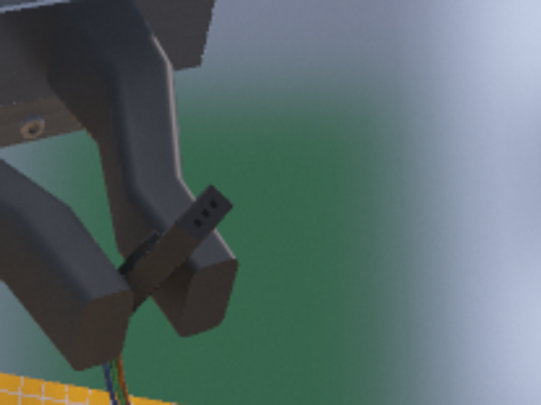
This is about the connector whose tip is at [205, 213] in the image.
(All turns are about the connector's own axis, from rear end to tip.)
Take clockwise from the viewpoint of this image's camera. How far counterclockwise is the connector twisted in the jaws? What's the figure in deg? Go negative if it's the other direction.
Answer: 29
